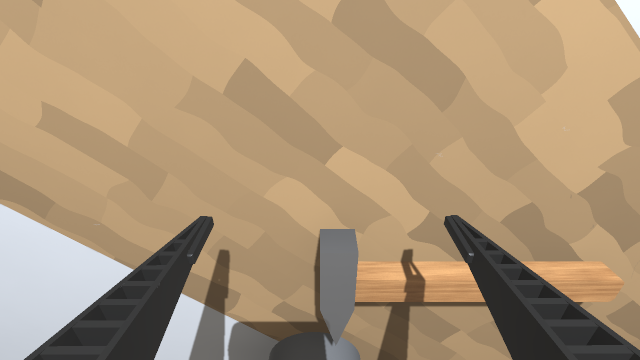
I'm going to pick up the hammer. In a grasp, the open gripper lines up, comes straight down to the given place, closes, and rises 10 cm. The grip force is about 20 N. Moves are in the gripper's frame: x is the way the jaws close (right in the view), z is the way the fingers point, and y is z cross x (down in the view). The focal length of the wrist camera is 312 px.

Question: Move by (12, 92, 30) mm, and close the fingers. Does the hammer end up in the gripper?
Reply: Yes.
